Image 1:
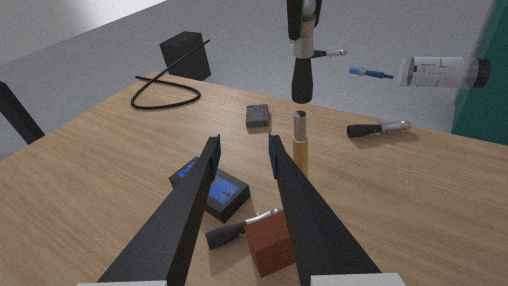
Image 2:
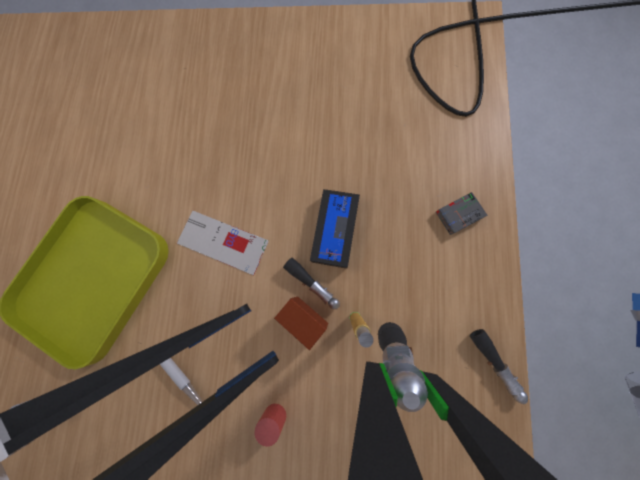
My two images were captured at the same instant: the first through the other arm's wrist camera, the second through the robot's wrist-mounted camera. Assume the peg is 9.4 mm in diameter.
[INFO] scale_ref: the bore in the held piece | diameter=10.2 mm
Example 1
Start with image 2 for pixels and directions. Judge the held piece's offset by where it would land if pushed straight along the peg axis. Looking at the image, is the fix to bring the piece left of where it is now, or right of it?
The fix is to bring it left.
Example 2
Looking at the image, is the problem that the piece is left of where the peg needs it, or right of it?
It's right of it.
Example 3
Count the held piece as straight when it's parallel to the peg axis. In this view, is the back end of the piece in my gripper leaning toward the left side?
Yes
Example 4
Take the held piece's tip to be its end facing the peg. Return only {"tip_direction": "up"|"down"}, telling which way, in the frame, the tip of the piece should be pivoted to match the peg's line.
{"tip_direction": "down"}
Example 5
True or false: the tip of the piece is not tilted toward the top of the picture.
False
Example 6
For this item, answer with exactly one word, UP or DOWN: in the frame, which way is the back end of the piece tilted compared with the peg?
DOWN
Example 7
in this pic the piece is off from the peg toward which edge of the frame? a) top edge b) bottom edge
a
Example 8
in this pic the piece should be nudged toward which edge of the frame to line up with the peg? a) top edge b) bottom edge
b
